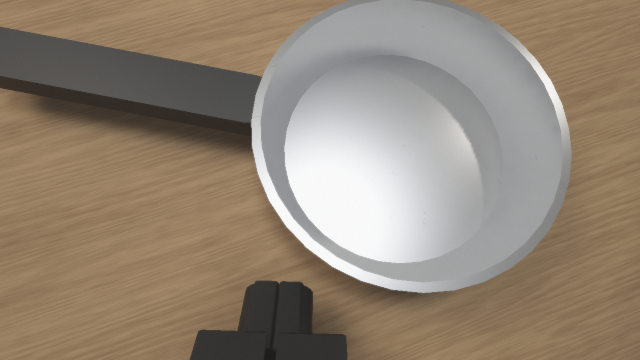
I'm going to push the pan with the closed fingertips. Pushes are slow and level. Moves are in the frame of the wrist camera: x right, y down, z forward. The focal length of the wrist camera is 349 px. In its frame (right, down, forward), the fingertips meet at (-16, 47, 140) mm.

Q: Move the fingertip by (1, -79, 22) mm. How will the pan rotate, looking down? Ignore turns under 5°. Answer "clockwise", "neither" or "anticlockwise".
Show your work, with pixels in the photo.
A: The push goes from (279, 298) to (286, 112).
In the photo, it goes mostly up.
The center of mass is at (373, 139).
The push's line passes left of the center of mass.
Pushing up, left of the center of mass, turns it clockwise.
Answer: clockwise

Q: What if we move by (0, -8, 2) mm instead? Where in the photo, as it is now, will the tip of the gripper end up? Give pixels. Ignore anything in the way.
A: (280, 277)

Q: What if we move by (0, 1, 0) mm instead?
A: (279, 302)
